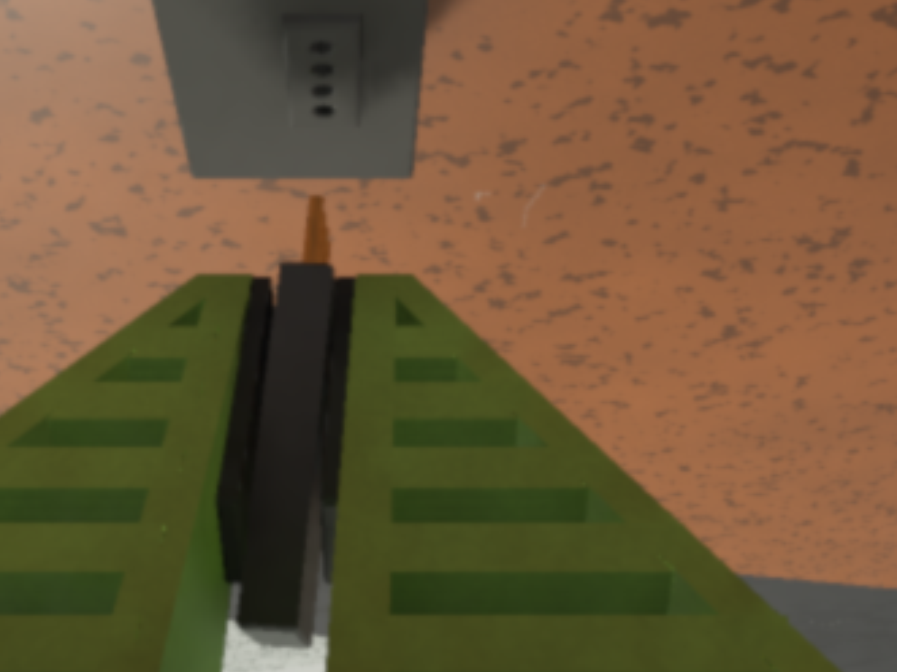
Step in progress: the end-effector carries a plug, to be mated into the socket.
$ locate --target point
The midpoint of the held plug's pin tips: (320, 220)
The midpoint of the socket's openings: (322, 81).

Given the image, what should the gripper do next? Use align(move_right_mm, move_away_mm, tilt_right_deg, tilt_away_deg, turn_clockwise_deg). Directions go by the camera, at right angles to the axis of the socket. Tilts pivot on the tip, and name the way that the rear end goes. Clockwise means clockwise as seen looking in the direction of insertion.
align(-0.1, -8.1, 4, -4, 2)
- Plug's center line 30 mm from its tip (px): (282, 578)
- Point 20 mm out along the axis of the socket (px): (317, 289)
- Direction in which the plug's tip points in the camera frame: [0.06, -0.85, 0.52]
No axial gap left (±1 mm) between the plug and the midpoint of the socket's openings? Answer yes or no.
No
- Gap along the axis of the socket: 10 mm
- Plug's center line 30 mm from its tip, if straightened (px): (311, 574)
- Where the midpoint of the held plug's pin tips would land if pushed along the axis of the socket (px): (323, 126)
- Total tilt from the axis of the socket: 6°
